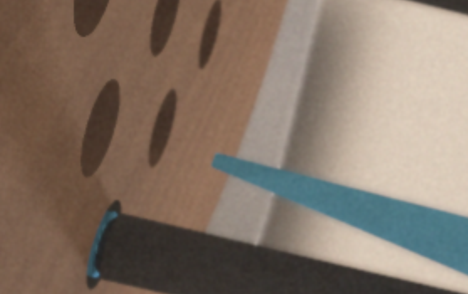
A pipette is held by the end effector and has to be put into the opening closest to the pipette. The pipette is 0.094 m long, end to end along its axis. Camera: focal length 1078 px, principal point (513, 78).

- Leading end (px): (213, 159)
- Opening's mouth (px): (101, 127)
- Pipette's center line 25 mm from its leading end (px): (443, 237)
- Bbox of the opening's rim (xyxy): [80, 78, 120, 177]
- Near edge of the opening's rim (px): (86, 124)
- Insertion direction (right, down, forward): [-0.97, -0.24, -0.08]
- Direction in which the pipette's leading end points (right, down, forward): [-0.94, -0.33, -0.12]
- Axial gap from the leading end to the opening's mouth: 13.0 mm
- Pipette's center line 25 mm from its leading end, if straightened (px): (450, 215)
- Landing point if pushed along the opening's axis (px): (87, 129)
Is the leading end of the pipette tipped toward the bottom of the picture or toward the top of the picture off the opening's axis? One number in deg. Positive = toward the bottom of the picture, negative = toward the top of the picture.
-5
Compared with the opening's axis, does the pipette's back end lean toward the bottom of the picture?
Yes
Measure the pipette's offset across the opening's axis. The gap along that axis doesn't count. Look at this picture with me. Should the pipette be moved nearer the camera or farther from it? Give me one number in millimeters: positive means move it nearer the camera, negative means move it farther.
-4.7 mm
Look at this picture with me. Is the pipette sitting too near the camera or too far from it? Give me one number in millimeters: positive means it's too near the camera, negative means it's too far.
+4.7 mm
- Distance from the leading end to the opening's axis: 4.7 mm
